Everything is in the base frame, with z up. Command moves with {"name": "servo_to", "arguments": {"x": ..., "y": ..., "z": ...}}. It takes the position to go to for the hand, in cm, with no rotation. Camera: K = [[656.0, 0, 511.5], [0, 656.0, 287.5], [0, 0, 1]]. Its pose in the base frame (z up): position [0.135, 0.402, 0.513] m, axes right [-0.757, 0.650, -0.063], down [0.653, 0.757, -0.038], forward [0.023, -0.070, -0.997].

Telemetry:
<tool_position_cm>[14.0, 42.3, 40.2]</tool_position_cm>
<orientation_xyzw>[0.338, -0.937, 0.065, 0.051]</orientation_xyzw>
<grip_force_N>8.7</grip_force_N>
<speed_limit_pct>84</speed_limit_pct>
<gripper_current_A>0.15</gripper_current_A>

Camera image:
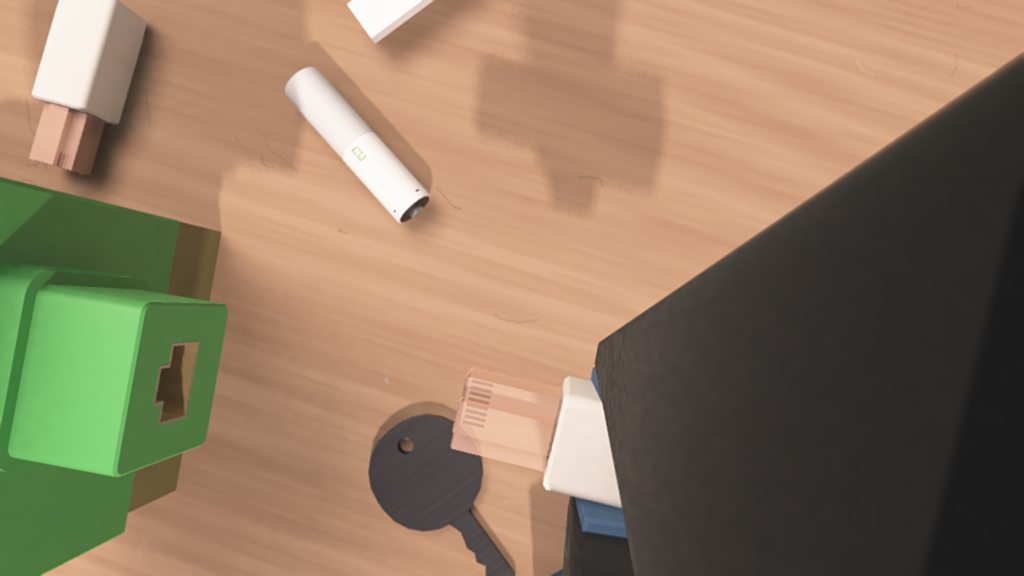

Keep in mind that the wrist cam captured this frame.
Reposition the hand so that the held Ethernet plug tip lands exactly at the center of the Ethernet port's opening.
{"name": "servo_to", "arguments": {"x": 17.1, "y": 39.1, "z": 40.4}}
